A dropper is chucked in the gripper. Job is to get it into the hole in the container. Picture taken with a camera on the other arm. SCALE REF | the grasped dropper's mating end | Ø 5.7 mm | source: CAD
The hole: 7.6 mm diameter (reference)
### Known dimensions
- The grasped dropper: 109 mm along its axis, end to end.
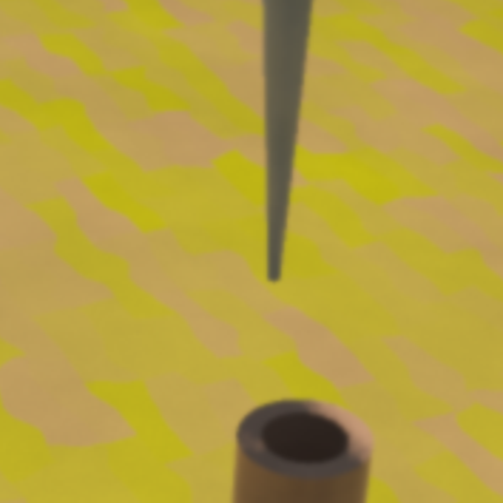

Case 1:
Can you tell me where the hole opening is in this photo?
(305, 437)

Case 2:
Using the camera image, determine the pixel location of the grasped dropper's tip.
(273, 278)

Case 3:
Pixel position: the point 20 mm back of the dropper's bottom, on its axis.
(284, 69)

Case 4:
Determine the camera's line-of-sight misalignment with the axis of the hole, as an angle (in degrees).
54.8°

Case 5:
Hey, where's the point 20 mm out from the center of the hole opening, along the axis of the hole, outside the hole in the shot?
(325, 231)

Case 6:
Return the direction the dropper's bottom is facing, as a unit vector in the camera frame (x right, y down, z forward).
[-0.09, 0.85, 0.52]

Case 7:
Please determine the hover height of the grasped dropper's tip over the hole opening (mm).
8 mm

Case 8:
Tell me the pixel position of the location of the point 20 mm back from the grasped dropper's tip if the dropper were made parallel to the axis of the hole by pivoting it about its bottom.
(290, 70)

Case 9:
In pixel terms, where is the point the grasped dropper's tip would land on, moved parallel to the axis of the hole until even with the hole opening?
(268, 352)

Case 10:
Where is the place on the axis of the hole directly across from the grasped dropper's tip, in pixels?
(312, 360)

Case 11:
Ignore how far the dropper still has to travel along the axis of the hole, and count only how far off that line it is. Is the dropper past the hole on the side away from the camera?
Yes

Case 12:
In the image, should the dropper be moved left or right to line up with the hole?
Right

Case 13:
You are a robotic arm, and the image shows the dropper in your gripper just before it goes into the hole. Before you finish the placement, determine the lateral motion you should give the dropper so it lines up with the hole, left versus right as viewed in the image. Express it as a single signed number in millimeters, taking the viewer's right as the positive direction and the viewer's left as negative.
+4 mm
